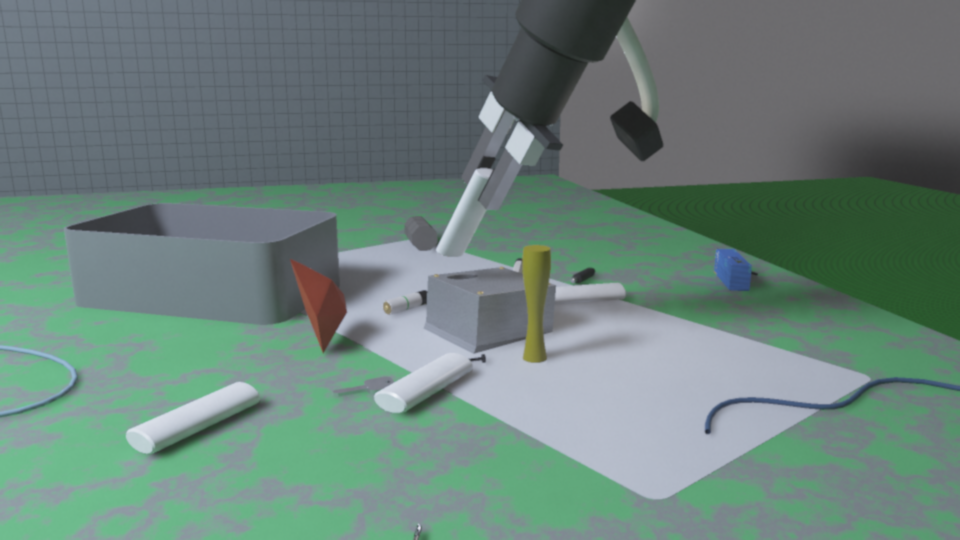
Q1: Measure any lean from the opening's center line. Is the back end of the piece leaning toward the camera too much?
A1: Yes

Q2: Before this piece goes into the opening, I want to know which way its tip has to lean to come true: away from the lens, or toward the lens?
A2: Toward the lens

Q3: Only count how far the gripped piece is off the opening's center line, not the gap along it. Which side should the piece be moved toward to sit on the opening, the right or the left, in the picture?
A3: right

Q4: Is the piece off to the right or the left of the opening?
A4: It's off to the left.

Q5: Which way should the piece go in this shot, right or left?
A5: It should go right.

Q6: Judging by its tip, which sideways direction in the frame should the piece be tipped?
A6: Right
